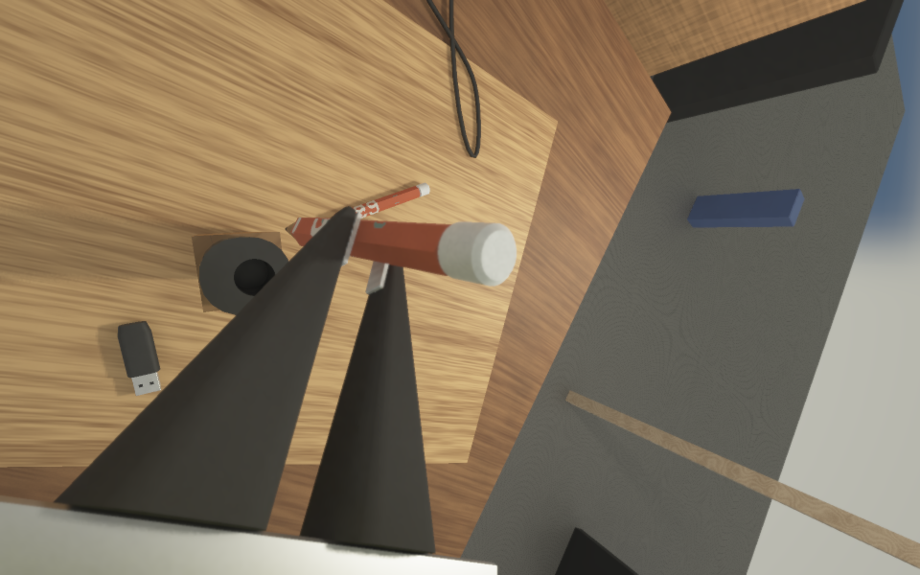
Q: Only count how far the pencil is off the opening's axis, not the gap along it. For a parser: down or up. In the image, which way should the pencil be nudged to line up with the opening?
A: down
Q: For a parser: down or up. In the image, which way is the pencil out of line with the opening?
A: up
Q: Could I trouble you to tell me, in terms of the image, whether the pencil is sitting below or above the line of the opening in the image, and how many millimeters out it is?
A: Above, 16.4 mm
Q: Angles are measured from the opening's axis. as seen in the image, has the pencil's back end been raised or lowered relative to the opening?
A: it's been lowered.
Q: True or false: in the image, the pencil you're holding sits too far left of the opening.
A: False
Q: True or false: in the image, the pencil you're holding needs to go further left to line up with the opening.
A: True
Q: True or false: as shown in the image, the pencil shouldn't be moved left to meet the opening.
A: False
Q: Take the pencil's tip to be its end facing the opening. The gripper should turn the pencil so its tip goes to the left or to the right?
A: So the tip goes to the right.
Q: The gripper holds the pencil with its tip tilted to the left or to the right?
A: The tip is tilted to the left.
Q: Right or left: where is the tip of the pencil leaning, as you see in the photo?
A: left
